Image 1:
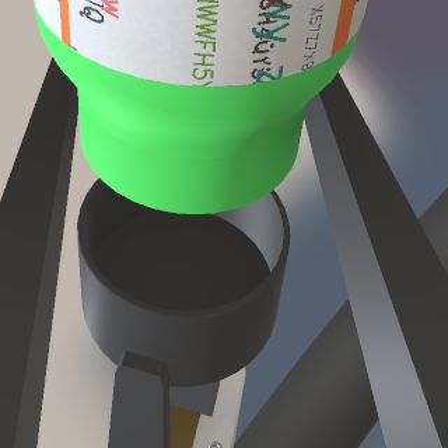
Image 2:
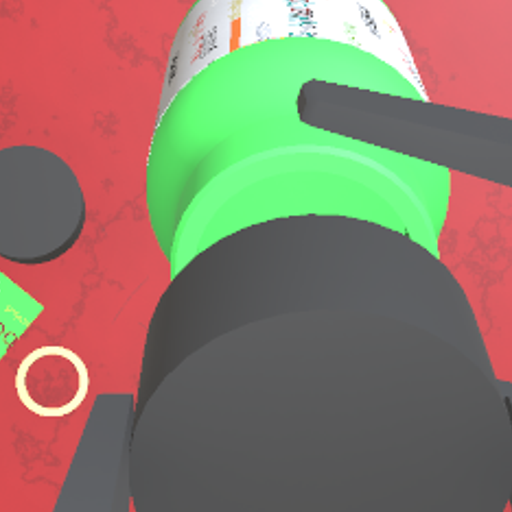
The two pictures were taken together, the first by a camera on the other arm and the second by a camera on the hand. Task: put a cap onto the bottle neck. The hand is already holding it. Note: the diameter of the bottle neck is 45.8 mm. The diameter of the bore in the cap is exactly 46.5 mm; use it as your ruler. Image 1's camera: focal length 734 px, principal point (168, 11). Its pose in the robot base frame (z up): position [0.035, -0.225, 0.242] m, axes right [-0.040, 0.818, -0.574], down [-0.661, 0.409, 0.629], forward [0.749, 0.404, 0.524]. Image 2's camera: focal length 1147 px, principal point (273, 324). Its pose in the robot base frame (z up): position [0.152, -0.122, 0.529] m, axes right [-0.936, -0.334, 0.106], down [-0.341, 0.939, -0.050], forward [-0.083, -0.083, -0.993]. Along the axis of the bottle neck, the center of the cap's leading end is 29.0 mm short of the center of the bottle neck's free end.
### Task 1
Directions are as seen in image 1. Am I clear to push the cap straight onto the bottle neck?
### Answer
Yes. It's lined up and straight, so slide it straight on.
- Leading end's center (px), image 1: (183, 221)
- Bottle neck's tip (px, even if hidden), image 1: (189, 130)
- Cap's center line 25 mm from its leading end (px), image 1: (180, 287)
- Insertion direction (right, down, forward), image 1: [0.03, -0.82, -0.57]
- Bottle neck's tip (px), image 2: (304, 273)
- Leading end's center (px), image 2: (312, 364)
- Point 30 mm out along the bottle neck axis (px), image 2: (312, 368)
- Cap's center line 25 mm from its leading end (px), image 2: (321, 468)
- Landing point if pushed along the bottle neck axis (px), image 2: (304, 273)
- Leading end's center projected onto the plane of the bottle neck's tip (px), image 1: (189, 130)
